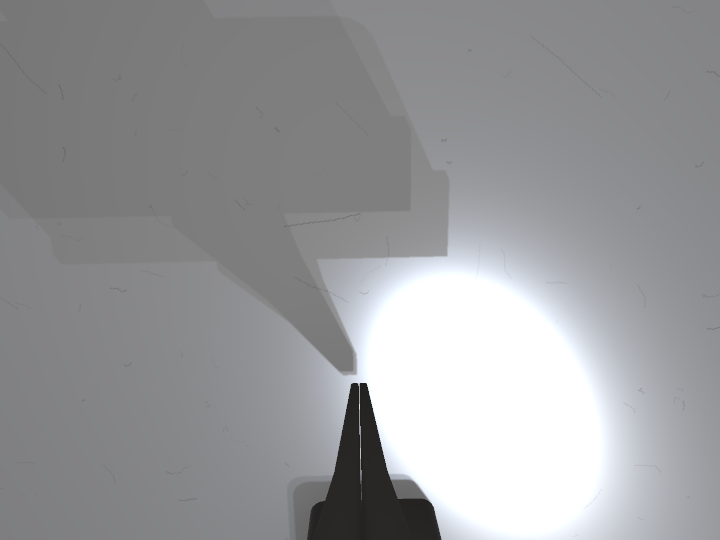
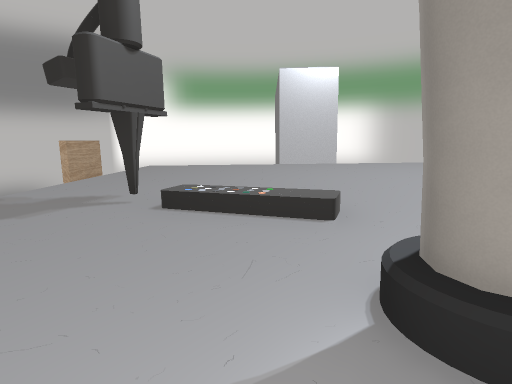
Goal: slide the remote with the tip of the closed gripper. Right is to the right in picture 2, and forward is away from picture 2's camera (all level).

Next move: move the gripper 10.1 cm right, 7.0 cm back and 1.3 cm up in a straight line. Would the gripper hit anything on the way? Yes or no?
Yes
